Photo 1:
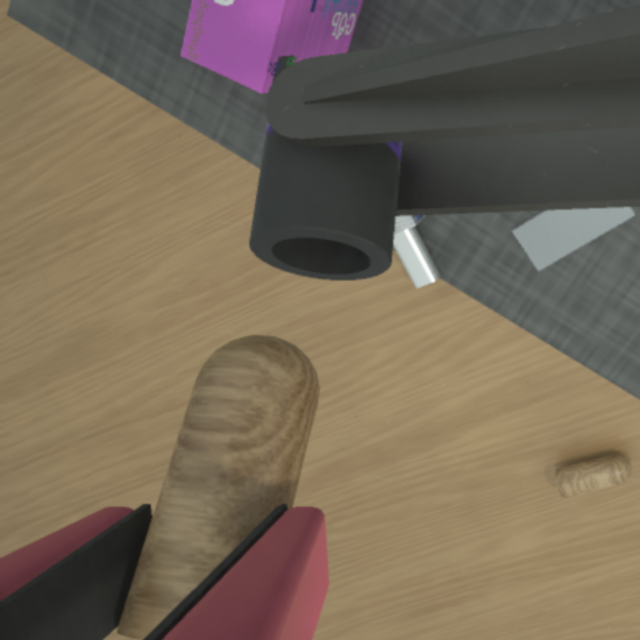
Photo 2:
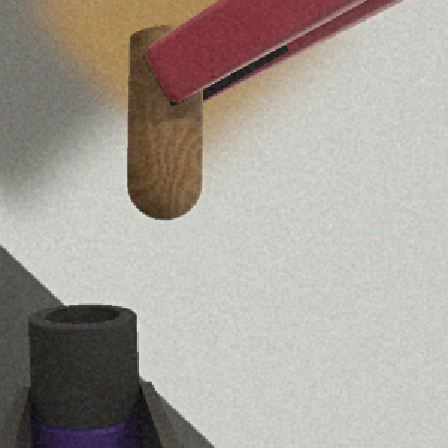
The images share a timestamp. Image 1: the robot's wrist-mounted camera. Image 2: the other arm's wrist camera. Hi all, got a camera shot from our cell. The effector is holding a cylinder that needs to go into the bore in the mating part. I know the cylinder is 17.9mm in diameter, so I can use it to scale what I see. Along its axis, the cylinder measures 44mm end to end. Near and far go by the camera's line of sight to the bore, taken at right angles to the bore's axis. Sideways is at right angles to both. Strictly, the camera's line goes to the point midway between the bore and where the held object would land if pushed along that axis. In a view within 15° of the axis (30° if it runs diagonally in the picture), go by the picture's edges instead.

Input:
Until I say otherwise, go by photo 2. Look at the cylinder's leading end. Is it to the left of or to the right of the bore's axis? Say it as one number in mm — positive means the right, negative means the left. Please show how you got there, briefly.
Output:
Tip at (163,219), bore at (82,314)
Gap along the axis ≈ 22.8 mm
Pushed straight in, it lands at (167,316)
Its miss has a component of 84.4 px to the right
Scale that way ≈ 4.17 px/mm
Offset = 84.4 / 4.17 = 20.2 mm
=> 20.2

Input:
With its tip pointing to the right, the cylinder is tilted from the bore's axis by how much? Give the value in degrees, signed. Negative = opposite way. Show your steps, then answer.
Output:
Tip at (163,219)
20 mm back along its center line: (164,136)
If it were straight, that would be at (160,134)
The difference has a component of 4.9 px to the right
At about 4.23 px/mm, that's 4.9 / 4.23 = 1.2 mm
Its back end leans asin(1.2 / 20) = 3° that way, so its tip points to the left
=> -3

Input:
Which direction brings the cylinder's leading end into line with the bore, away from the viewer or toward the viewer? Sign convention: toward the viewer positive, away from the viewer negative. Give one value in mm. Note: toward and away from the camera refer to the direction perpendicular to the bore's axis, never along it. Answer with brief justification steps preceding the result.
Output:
Photo 2: tip at (163,219), bore at (82,314)
Photo 1: tip at (273,339), bore at (322,257)
Let g be the gap along the axis, d the offset away from photo 2's camera, and s the offset to the right in photo 2
s ≈ 20.3 mm
In photo 2 it looks 21.2 mm out along the axis: 0.98 g + 0.21 d - 0.02 s = 21.2
In photo 1 it looks -5.8 mm across the axis (right is positive): -0.9 d - 0.44 s = -5.8
Solving: g = 22.8 mm, d = -3.5 mm
=> -3.5

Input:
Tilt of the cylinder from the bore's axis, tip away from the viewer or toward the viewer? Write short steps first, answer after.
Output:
If it were straight, the cylinder would be seen about 87° from end-on
It's seen about 93° from end-on
Its back end leans 93 - 87 = 6° away from the viewer, so its tip points toward the viewer
=> toward
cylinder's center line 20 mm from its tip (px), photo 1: (238,464)
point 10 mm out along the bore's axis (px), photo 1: (316,305)
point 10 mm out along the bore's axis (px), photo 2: (81,273)
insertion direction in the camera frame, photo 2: [0.04, 1.00, 0.00]
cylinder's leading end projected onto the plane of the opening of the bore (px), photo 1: (291,210)

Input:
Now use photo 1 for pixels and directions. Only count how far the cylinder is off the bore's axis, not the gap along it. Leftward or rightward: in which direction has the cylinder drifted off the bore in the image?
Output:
Leftward
